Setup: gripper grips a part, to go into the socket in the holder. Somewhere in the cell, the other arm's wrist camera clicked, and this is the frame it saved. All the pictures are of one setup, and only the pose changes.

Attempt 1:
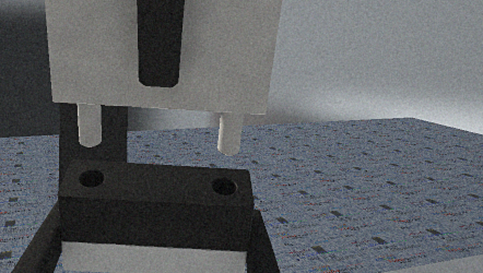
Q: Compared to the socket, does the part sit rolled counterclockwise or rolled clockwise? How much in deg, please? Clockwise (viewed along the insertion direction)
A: 0°
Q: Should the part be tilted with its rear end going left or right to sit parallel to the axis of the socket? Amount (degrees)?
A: 0°
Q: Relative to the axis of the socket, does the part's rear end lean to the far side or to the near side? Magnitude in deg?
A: 0°
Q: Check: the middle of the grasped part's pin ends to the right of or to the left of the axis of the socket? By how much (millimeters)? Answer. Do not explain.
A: 0.0 mm
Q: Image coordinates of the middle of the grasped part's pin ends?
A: (159, 146)
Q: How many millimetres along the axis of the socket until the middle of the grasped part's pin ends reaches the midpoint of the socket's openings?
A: 12.7 mm

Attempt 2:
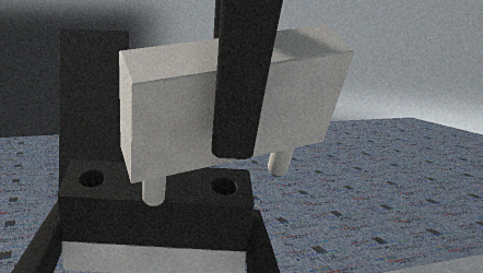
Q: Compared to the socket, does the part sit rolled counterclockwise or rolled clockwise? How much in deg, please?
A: 21° counterclockwise
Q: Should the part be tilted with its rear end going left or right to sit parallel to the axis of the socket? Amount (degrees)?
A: 2° left
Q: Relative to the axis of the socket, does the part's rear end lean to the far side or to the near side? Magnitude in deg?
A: 11° to the near side
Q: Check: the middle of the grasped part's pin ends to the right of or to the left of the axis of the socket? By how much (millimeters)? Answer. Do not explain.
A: 17.3 mm right
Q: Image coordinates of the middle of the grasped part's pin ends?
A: (218, 182)
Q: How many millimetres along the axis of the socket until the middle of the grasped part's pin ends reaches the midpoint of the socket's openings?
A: 1.5 mm

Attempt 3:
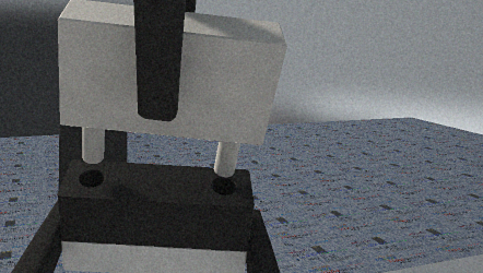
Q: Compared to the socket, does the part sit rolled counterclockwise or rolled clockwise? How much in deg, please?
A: 1° counterclockwise
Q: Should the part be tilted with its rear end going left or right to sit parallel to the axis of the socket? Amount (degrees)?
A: 3° left
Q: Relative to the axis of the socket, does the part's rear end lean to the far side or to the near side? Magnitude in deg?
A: 5° to the near side
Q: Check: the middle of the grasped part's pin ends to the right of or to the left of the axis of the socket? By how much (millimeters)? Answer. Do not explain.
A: 0.0 mm
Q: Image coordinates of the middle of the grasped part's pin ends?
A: (158, 164)
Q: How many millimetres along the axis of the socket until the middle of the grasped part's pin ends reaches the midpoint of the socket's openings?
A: 3.7 mm

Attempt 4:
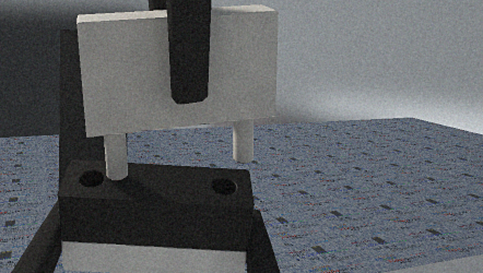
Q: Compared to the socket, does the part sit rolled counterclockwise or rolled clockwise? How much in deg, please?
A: 14° counterclockwise
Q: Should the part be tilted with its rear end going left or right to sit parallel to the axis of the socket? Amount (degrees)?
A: 4° right
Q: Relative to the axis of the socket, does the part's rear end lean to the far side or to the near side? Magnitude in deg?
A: 10° to the far side
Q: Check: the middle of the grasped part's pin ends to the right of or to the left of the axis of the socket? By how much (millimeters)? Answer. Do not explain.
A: 6.8 mm right
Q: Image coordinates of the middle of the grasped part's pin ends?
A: (182, 167)
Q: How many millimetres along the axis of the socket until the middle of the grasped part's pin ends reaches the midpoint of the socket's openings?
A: 1.3 mm

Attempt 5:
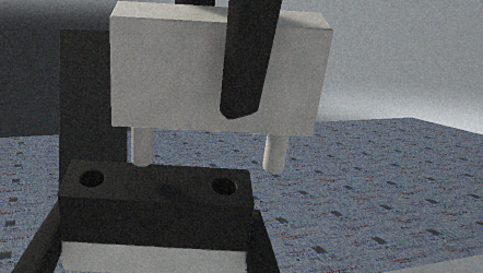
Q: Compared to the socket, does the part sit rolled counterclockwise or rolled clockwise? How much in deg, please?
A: 1° counterclockwise
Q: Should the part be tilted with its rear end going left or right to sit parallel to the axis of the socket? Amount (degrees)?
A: 0°
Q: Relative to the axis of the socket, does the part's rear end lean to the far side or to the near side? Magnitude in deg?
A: 0°
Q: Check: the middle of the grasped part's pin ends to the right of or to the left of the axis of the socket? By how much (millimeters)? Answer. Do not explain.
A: 14.0 mm right
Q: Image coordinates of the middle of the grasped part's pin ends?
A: (207, 165)
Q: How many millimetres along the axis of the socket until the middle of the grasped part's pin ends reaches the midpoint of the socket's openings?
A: 4.4 mm

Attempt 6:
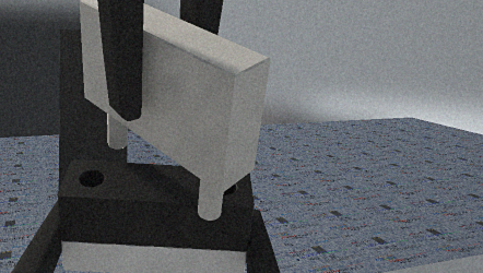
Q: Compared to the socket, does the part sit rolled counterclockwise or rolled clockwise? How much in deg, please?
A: 43° clockwise
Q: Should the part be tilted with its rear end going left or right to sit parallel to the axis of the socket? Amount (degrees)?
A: 0°
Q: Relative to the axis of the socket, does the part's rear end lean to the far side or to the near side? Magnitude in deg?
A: 2° to the near side
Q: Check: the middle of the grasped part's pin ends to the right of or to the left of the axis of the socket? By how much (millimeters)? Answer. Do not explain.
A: 0.3 mm right
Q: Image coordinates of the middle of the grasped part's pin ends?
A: (159, 175)
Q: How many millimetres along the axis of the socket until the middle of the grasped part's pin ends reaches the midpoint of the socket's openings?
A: 2.6 mm

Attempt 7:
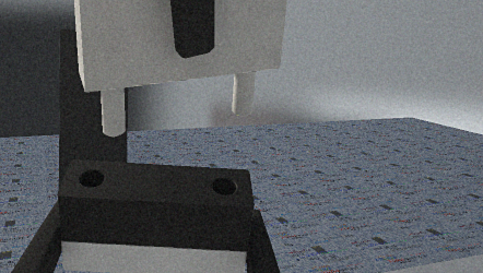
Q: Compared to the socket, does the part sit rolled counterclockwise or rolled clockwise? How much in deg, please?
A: 21° counterclockwise
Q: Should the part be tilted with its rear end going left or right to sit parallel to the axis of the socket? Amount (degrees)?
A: 2° right
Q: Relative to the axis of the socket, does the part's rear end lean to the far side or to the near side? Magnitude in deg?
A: 3° to the far side
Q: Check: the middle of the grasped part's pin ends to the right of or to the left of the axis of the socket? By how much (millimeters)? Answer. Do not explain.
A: 5.7 mm right
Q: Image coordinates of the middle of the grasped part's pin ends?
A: (181, 121)
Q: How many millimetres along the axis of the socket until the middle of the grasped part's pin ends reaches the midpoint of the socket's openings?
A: 17.3 mm

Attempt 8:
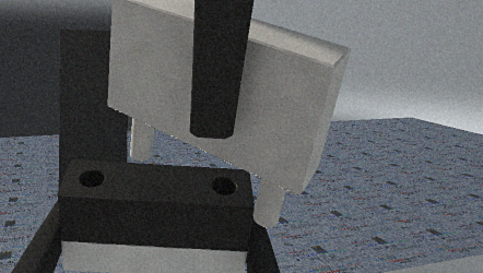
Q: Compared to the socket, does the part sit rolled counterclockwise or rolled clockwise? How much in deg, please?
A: 31° clockwise
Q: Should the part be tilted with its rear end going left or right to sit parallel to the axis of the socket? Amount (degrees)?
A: 3° left
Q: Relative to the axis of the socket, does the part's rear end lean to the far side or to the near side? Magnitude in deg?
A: 0°
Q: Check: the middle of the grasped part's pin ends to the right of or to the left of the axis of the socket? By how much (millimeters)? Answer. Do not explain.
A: 11.1 mm right
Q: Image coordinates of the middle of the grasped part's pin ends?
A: (198, 185)
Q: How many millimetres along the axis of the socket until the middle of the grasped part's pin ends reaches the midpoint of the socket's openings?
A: 8.1 mm
